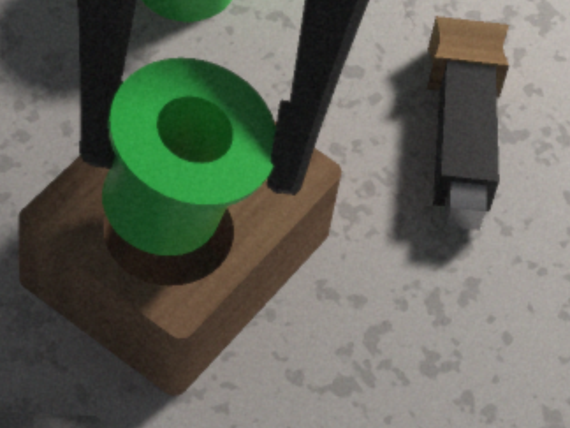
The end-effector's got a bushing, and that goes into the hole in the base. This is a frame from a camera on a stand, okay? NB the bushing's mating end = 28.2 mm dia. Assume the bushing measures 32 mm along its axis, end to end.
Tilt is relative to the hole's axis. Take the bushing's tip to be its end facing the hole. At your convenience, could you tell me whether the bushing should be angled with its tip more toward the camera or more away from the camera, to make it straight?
Toward
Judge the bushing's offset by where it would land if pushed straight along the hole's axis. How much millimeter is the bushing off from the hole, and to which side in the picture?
2.4 mm to the left
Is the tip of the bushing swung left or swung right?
It's swung left.
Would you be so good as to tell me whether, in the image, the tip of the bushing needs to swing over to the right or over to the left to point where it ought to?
It needs to swing 11° over to the right.
